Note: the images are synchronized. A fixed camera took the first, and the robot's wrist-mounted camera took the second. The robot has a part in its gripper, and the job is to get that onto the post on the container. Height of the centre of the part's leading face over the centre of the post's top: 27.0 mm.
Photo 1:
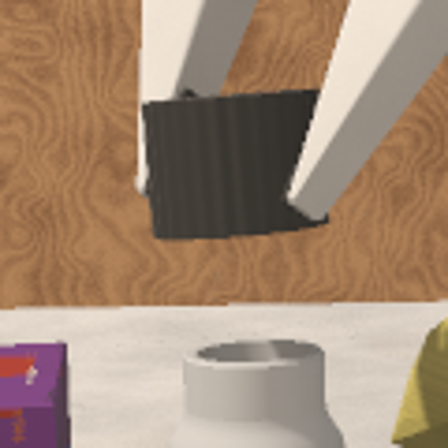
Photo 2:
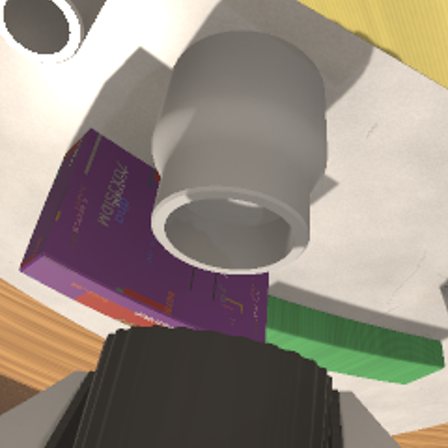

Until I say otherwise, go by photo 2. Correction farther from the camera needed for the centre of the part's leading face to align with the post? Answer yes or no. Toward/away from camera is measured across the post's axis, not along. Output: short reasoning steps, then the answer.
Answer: Photo 2: leading end at (216, 372), post at (229, 237)
Photo 1: leading end at (241, 229), post at (253, 351)
Let g be the gap along the axis, d the offset away from photo 2's camera, and s the offset to the right in photo 2
s ≈ 0.3 mm
In photo 2 it looks 24.1 mm out along the axis: 0.84 g + 0.55 d = 24.1
In photo 1 it looks -1.9 mm across the axis (right is positive): -0.78 d + 0.63 s = -1.9
Solving: g = 26.9 mm, d = 2.7 mm
Answer: no
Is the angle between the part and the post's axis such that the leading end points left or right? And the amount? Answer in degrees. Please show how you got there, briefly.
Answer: Leading end at (216, 372)
10 mm back along its center line: (206, 425)
If it were straight, that would be at (211, 426)
The difference has a component of 4.2 px left
At about 6.37 px/mm, that's 4.2 / 6.37 = 0.7 mm
Its rear end leans asin(0.7 / 10) = 4° that way, so its leading end points right
Answer: 4 deg right
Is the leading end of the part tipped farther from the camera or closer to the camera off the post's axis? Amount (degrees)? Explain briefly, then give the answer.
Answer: Leading end at (216, 372)
10 mm back along its center line: (206, 425)
If it were straight, that would be at (211, 426)
The difference has a component of 0.2 px farther from the camera
At about 1.29 px/mm, that's 0.2 / 1.29 = 0.2 mm
Its rear end leans asin(0.2 / 10) = 1° that way, so its leading end points closer to the camera
Answer: 1 deg closer
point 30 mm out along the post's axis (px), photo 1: (249, 214)
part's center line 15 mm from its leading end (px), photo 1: (235, 160)
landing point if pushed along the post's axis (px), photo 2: (230, 244)
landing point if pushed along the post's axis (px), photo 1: (245, 353)
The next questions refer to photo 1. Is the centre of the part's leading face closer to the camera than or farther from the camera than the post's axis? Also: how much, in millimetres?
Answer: 1.9 mm closer
